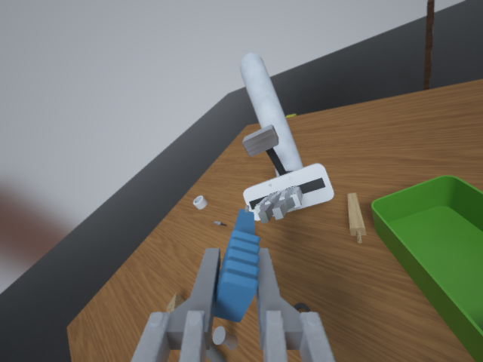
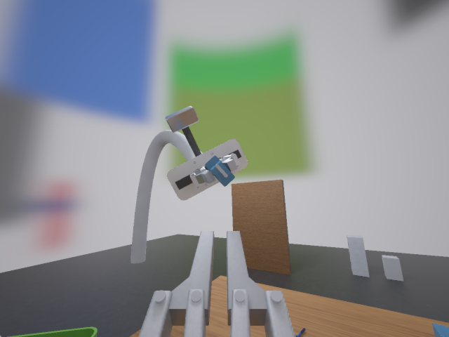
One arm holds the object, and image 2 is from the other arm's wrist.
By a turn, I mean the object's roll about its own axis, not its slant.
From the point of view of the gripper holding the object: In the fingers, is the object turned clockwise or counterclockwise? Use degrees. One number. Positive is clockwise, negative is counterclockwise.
+15
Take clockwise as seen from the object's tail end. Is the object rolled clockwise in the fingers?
yes
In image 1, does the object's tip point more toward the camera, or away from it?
away
